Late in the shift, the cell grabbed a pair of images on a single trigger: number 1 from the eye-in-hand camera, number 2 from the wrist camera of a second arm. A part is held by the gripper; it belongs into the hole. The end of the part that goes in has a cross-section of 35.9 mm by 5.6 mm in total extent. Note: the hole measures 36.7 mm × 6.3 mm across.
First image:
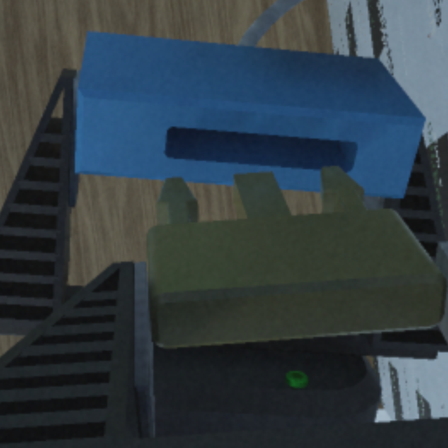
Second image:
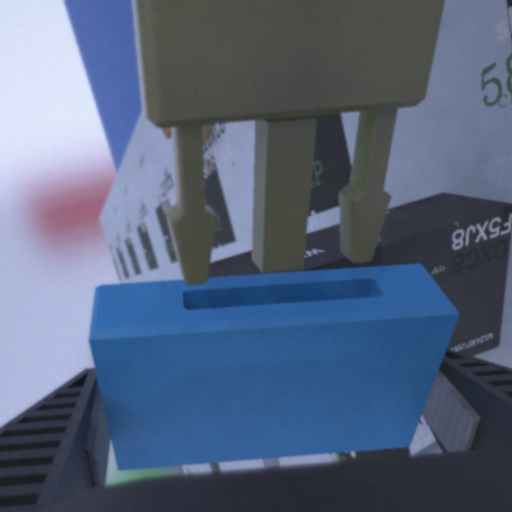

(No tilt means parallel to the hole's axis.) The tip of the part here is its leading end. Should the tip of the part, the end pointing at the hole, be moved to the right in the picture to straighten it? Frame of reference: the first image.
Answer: Yes
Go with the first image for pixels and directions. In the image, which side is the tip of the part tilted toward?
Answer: Left
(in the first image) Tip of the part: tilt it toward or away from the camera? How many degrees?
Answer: Toward, 4.6°
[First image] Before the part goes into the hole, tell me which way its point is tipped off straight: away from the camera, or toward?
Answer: Away
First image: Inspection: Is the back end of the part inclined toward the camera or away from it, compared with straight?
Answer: The back end is inclined 4.6° toward the camera.
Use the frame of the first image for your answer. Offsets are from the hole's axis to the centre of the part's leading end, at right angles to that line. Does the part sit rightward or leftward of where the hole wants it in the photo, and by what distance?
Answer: Leftward, 3.5 mm
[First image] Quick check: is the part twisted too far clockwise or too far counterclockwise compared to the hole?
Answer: counterclockwise
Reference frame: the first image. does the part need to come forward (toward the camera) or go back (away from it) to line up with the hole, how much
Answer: forward, 2.6 mm
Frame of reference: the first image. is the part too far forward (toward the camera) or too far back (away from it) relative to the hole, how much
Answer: too far back, 2.6 mm
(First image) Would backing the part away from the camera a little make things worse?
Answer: Yes
